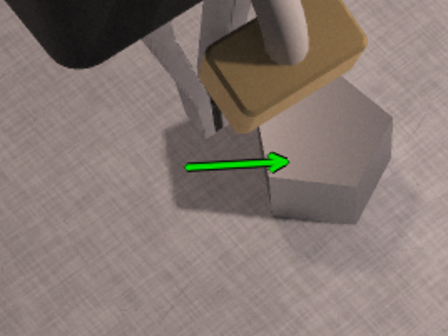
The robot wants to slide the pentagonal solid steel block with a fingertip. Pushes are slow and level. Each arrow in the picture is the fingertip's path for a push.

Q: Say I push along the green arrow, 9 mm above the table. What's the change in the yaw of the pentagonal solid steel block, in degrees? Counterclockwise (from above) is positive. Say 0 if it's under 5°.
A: 0
